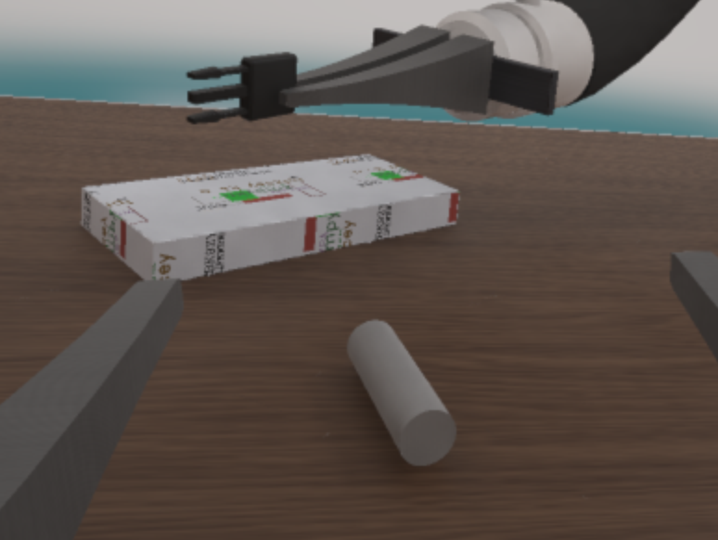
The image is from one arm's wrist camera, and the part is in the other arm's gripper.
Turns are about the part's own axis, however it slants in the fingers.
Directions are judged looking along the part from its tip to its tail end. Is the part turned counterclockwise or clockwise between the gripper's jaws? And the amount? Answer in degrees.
0 degrees
